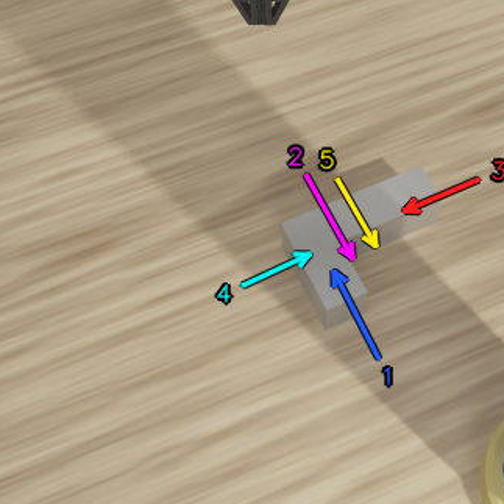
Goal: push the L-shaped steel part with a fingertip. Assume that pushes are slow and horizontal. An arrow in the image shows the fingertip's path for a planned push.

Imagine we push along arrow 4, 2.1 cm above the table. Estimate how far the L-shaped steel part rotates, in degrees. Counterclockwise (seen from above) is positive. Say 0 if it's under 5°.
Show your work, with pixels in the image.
The push goes from (243, 285) to (309, 254).
In the image, it goes mostly right.
The center of mass is at (352, 240). Projected to the push's height, it's at (353, 236).
The push's line passes through the center of mass.
Pushing right, through the center of mass, slides it with almost no turn.
Answer: 0
